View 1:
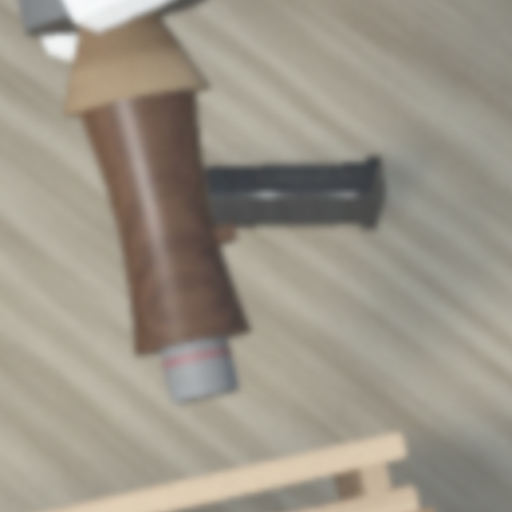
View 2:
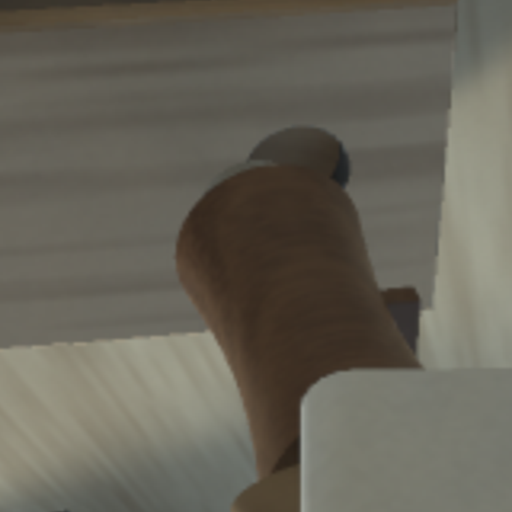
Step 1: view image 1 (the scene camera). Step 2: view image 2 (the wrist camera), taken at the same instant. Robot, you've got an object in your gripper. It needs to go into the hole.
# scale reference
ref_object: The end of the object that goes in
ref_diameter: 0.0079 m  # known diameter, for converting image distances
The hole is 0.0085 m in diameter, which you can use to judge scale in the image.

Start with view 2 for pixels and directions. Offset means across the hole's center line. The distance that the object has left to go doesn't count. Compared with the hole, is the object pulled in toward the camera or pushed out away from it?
Pulled in

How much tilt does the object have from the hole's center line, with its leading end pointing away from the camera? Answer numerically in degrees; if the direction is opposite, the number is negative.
+1
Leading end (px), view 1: (205, 397)
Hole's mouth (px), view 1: (274, 460)
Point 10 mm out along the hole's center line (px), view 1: (253, 374)
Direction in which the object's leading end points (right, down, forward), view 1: [0.21, 0.97, 0.06]
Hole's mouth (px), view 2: (296, 174)
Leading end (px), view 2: (250, 204)
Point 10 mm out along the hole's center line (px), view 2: (325, 241)
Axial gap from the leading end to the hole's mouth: 8.7 mm
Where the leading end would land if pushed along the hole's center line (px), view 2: (228, 147)
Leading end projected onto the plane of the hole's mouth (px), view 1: (224, 471)
